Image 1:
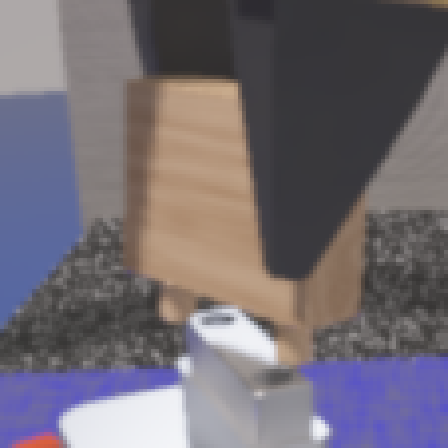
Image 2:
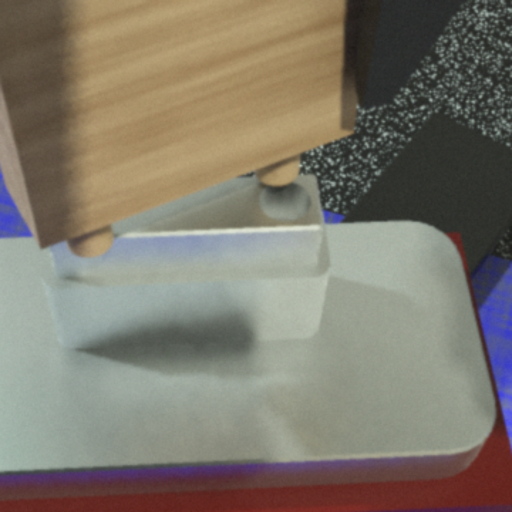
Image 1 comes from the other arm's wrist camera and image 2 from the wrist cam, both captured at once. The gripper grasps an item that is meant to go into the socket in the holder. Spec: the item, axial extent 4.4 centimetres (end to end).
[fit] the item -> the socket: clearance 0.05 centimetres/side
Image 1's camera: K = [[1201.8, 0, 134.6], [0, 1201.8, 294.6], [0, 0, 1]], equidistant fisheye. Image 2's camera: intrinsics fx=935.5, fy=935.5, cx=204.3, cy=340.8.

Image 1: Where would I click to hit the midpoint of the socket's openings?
[244, 346]
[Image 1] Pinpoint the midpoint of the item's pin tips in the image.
[232, 338]
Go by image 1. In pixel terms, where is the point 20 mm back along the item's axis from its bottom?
[237, 229]
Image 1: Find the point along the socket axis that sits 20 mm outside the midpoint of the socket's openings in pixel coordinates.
[236, 240]
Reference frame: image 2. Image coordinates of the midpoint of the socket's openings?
[183, 205]
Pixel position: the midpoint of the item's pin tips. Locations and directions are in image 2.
[186, 207]
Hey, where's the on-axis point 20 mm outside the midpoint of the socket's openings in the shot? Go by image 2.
[179, 104]
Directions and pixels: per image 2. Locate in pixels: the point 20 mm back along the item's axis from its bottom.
[178, 92]
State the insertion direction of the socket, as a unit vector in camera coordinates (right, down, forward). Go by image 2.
[0.01, 0.52, 0.85]
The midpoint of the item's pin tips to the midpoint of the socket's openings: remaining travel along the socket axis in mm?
2 mm
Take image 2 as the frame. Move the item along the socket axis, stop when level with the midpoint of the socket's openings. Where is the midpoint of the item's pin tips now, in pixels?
[186, 217]
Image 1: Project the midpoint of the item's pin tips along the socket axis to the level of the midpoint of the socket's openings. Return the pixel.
[233, 349]
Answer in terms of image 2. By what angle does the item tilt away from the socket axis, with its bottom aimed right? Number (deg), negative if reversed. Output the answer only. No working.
1
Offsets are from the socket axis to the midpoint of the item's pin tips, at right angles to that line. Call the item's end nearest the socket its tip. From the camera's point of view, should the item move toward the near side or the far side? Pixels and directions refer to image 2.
Toward the far side.
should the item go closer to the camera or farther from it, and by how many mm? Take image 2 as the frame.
farther from the camera, 2 mm
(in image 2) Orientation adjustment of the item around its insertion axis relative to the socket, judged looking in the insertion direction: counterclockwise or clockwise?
clockwise
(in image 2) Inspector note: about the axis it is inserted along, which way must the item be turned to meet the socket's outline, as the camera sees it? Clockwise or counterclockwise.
clockwise
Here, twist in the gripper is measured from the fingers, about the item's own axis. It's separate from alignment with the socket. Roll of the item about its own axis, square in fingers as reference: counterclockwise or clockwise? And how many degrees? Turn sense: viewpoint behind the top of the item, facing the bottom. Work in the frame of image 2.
24° counterclockwise
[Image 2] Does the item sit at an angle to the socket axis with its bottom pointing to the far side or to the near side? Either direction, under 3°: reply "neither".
near side
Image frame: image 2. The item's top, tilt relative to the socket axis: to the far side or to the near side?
far side
